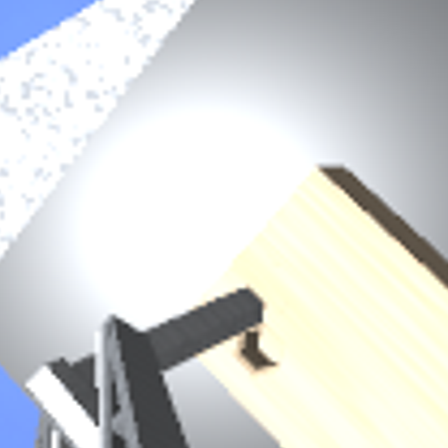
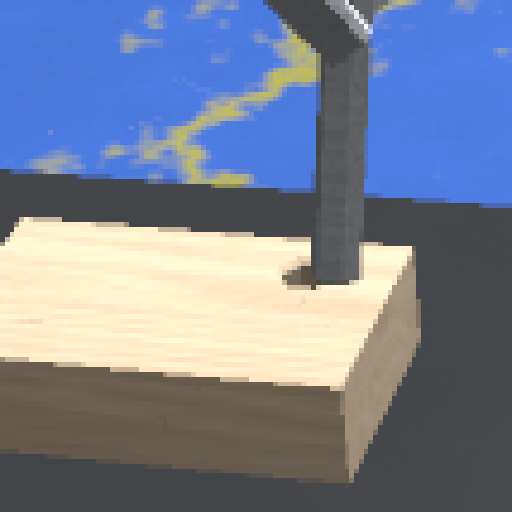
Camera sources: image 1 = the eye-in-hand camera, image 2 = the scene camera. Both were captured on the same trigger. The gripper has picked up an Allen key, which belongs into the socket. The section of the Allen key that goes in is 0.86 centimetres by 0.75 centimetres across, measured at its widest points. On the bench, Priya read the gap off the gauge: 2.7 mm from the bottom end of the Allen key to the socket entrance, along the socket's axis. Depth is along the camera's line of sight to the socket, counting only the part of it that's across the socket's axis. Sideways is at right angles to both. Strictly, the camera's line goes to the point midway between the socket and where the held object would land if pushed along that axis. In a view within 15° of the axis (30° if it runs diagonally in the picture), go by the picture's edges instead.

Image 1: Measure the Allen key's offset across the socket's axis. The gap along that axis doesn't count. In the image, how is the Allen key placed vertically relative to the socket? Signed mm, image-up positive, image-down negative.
+8.6 mm

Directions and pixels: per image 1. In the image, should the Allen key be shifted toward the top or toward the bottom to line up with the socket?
Toward the bottom

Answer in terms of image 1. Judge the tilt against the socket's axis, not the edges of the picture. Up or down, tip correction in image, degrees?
Down 3°

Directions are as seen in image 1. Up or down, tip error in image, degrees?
Up 3°

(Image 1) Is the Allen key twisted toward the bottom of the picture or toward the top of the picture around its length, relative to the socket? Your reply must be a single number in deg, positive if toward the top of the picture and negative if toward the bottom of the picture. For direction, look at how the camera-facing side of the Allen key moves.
0

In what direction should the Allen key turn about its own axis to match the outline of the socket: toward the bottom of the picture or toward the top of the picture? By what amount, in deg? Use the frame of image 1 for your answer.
0°

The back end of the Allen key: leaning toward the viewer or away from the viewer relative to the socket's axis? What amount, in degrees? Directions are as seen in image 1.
15° away

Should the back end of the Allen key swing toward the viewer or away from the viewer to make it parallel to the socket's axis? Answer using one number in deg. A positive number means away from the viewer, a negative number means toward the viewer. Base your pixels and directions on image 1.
-15
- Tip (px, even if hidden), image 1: (248, 306)
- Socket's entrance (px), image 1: (259, 349)
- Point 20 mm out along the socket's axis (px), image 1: (220, 367)
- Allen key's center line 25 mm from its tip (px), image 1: (171, 343)
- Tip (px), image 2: (335, 279)
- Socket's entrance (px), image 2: (306, 272)
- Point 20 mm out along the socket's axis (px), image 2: (295, 167)
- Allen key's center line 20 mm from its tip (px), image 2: (340, 161)
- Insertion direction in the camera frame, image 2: [0.06, 0.83, 0.55]
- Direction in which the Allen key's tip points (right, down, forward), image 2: [-0.05, 0.94, 0.35]
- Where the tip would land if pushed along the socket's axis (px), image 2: (336, 293)
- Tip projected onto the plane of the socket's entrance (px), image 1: (253, 304)

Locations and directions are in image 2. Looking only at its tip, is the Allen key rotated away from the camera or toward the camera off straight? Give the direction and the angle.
Toward the camera, 13°

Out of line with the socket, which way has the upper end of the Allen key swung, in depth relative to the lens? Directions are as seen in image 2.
Away from the lens
